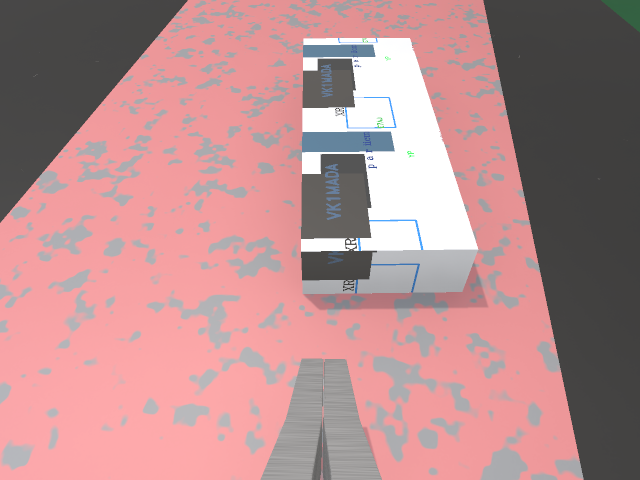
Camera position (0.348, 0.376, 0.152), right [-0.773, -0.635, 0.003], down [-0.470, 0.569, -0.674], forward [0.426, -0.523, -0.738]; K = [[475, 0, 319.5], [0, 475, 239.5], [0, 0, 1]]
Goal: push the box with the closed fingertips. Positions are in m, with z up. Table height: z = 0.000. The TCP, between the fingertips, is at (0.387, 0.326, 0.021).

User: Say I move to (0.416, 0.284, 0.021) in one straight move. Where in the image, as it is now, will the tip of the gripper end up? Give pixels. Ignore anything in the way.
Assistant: (333, 249)

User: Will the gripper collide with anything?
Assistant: Yes.
